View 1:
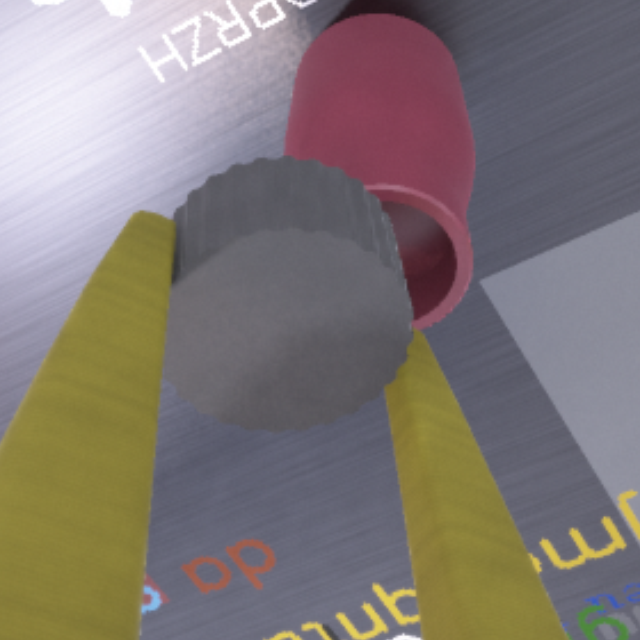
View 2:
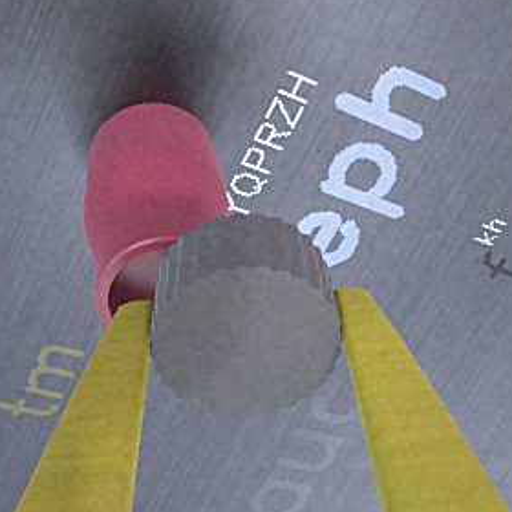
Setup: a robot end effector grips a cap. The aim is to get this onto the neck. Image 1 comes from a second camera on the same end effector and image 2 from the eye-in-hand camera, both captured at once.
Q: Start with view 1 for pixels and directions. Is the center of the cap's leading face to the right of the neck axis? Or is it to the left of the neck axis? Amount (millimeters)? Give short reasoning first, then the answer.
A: Leading end at x=279, y=255, neck at x=381, y=265
Gap along the axis ≈ 5.1 mm
Pushed straight on, it lands at x=282, y=236
Its miss has a component of 100.5 px to the left
Scale that way ≈ 6.61 px/mm
Offset = 100.5 / 6.61 = 15.2 mm
Final answer: left, 15.2 mm
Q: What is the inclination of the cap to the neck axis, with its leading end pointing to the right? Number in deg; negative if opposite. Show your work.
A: Leading end at x=279, y=255
10 mm back along its center line: x=282, y=301
If it were straight, that would be at x=273, y=298
The difference has a component of 9.0 px to the right
At about 7.36 px/mm, that's 9.0 / 7.36 = 1.2 mm
Its tail end leans asin(1.2 / 10) = 7° that way, so its leading end points to the left
Final answer: -7
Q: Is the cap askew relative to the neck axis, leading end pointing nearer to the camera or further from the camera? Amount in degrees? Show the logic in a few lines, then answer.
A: If it were straight, the cap would be seen about 35° from end-on
It's seen about 37° from end-on
Its tail end leans 37 - 35 = 2° further from the camera, so its leading end points nearer to the camera
Final answer: nearer, 2°
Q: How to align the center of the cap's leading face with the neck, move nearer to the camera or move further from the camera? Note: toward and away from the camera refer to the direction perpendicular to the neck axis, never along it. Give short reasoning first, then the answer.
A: View 1: leading end at x=279, y=255, neck at x=381, y=265
View 2: leading end at x=243, y=286, neck at x=165, y=297
Let g be the gap along the axis, d the offset away from view 1's camera, and s the offset to the right in view 1
s ≈ -15.2 mm
In view 1 it looks -1.6 mm out along the axis: 0.58 g + 0.81 d + 0.07 s = -1.6
In view 2 it looks -0.1 mm out along the axis: 0.6 g - 0.7 d + 0.4 s = -0.1
Solving: g = 5.0 mm, d = -4.2 mm
Final answer: further
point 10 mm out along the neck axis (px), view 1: x=383, y=307
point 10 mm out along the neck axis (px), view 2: x=168, y=329
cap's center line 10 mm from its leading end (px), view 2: x=245, y=320
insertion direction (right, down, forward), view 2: [-0.20, -0.39, 0.90]
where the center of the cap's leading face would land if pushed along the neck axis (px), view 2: x=239, y=271
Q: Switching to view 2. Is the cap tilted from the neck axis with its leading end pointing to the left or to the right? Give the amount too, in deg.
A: right, 7°
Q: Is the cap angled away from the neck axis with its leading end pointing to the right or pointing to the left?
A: right
